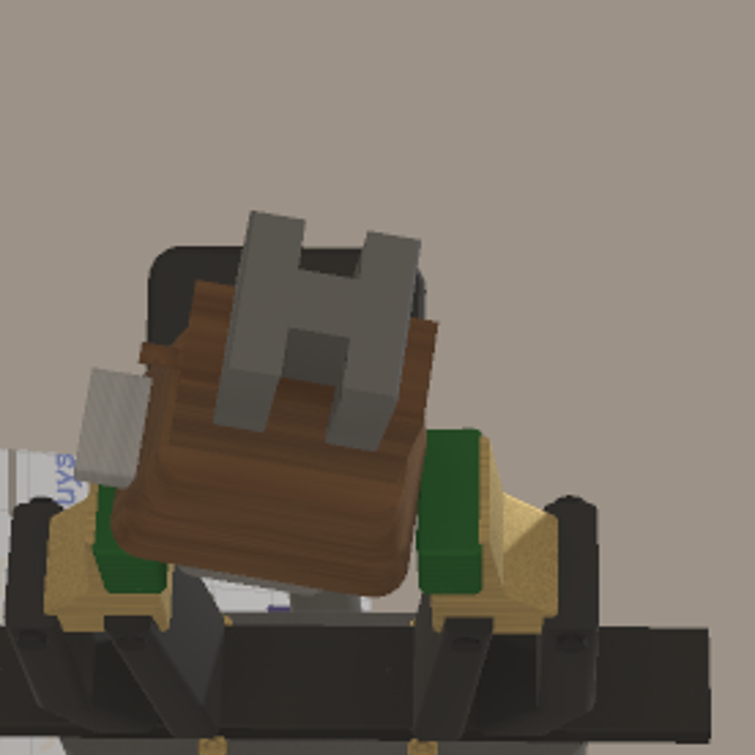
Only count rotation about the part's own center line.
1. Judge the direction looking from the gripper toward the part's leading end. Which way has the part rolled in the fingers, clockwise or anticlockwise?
anticlockwise
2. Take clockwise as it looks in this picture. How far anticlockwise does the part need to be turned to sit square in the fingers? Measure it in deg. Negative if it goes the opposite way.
+7
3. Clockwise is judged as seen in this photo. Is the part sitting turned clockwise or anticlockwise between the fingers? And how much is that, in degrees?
clockwise, 7 degrees
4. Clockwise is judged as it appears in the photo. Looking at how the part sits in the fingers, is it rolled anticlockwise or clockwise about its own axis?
clockwise
